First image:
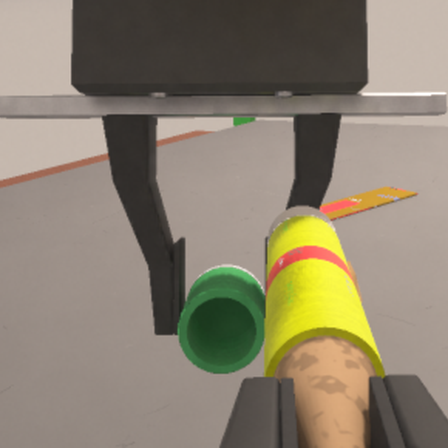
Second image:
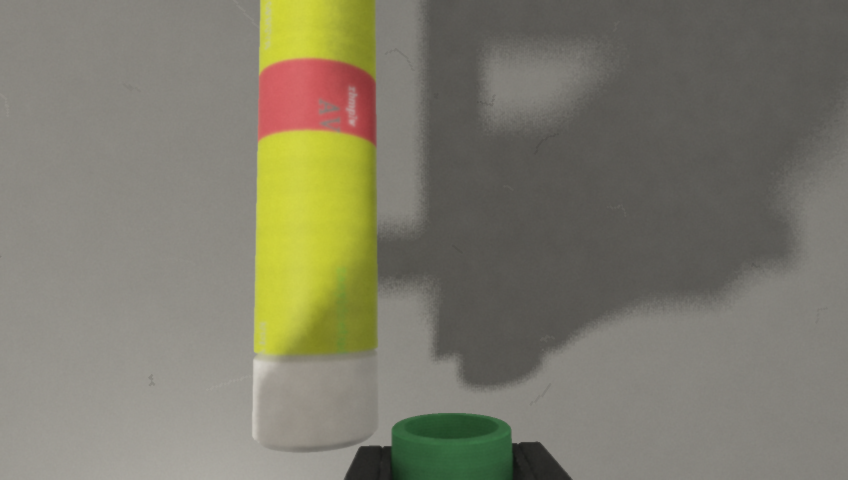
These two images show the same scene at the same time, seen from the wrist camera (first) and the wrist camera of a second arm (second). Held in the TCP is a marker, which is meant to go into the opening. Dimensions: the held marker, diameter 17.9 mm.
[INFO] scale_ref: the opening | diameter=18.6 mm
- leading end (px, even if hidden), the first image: (302, 239)
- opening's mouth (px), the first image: (221, 331)
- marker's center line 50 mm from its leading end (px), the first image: (311, 299)
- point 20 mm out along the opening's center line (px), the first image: (216, 360)
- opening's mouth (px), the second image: (450, 425)
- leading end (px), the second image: (316, 435)
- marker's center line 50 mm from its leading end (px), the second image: (318, 104)
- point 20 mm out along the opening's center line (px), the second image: (448, 322)
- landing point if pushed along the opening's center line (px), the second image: (316, 473)
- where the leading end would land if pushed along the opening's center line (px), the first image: (301, 234)
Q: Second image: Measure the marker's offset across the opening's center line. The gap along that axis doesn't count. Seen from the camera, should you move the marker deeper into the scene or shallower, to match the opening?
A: Deeper
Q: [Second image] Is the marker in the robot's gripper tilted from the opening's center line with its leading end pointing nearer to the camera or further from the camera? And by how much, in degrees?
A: 0.0°
